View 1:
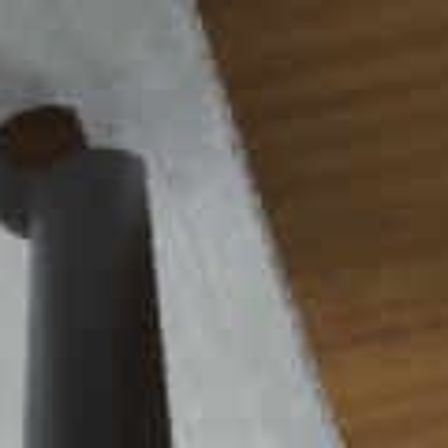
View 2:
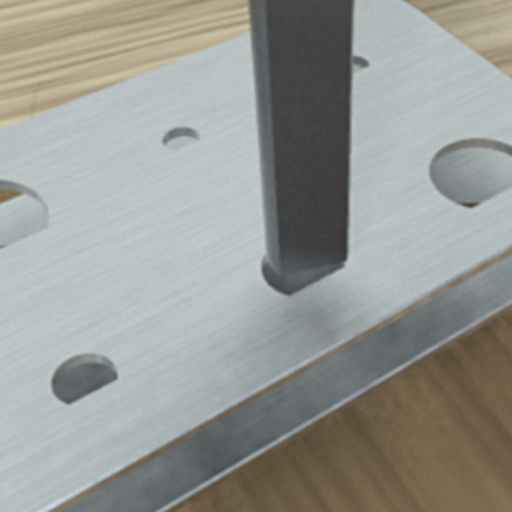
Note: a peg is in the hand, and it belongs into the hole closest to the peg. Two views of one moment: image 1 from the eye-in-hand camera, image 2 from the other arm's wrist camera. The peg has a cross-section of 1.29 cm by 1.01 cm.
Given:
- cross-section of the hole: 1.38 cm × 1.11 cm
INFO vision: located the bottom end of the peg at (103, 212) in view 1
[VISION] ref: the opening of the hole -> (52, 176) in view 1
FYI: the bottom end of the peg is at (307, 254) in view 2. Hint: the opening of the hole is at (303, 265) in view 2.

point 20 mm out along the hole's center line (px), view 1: (51, 269)
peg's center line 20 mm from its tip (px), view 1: (107, 314)
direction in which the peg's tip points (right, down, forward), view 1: [-0.02, -0.51, 0.86]
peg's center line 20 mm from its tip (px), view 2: (305, 154)
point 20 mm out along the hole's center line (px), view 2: (300, 173)
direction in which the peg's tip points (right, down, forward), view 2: [-0.02, 0.65, 0.76]
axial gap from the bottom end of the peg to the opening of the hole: 7.5 mm
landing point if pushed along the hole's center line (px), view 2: (308, 286)
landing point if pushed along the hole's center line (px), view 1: (101, 180)

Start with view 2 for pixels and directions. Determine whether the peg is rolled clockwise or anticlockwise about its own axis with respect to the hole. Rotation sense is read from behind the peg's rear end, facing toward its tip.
clockwise

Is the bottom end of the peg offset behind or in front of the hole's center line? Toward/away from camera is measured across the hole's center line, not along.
in front

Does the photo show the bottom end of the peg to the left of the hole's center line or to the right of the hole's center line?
right

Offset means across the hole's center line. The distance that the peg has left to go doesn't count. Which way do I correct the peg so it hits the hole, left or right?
left

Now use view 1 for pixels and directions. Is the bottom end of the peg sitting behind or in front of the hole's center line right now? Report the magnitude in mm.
0.5 mm behind
